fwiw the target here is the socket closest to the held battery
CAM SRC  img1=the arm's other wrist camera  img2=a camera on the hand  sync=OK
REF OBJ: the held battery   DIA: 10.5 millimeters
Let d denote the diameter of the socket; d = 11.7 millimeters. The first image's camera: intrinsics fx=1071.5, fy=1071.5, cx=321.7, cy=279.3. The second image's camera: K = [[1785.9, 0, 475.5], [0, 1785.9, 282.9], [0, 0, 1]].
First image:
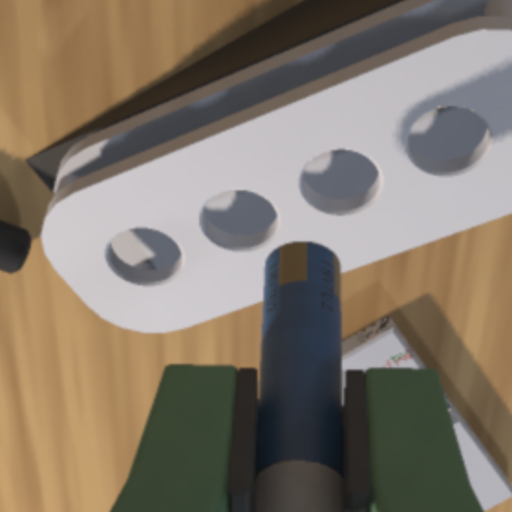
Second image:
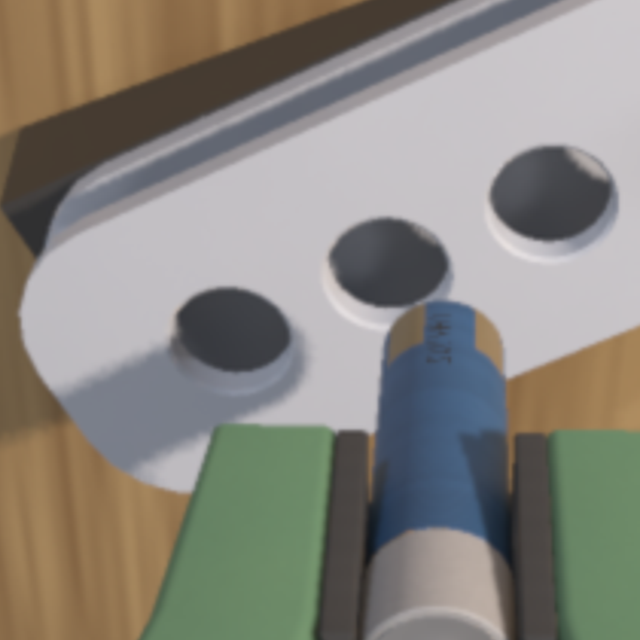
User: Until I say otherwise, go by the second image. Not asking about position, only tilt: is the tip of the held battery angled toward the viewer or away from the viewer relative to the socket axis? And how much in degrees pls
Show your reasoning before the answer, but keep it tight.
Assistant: If it were straight, the held battery would be seen about 33° from end-on
It's seen about 28° from end-on
Its tail end leans 33 - 28 = 5° toward the viewer, so its tip points away from the viewer
Answer: Away, 5 degrees
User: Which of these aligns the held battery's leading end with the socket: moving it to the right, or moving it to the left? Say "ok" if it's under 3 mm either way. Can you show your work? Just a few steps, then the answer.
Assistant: Tip at [443, 352], socket at [387, 274]
Gap along the axis ≈ 16.1 mm
Pushed straight in, it lands at [445, 259]
Its miss has a component of 56.9 px to the right
Scale that way ≈ 10.61 px/mm
Offset = 56.9 / 10.61 = 5.4 mm
Answer: Left
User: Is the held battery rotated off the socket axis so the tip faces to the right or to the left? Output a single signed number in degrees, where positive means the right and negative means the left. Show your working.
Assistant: Tip at [443, 352]
30 mm back along its center line: [439, 551]
If it were straight, that would be at [439, 579]
The difference has a component of 1.7 px to the left
At about 13.98 px/mm, that's 1.7 / 13.98 = 0.1 mm
Its tail end leans asin(0.1 / 30) = 0° that way
Answer: 0
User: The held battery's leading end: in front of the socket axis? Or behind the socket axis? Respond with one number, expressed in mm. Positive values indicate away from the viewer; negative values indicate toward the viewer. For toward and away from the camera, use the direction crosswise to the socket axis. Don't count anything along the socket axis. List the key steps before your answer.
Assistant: The second image: tip at [443, 352], socket at [387, 274]
The first image: tip at [302, 265], socket at [341, 182]
Let g be the gap along the axis, d the offset away from the second image's camera, and s the offset to the right in the second image
s ≈ 5.4 mm
In the second image it looks 6.3 mm out along the axis: 0.51 g + 0.86 d - 0.03 s = 6.3
In the first image it looks 11.2 mm out along the axis: 0.62 g - 0.78 d - 0.07 s = 11.2
Solving: g = 16.1 mm, d = -2.0 mm
Answer: -2.0
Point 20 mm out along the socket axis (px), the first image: [343, 275]
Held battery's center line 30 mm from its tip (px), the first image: [299, 449]
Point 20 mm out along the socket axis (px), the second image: [378, 394]
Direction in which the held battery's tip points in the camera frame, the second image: [-0.01, -0.44, 0.90]
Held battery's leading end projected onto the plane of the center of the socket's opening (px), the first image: [304, 191]
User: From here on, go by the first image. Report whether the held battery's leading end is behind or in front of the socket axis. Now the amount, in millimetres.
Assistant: Behind, 1.7 mm
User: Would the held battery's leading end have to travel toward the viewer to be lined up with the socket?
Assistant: Yes
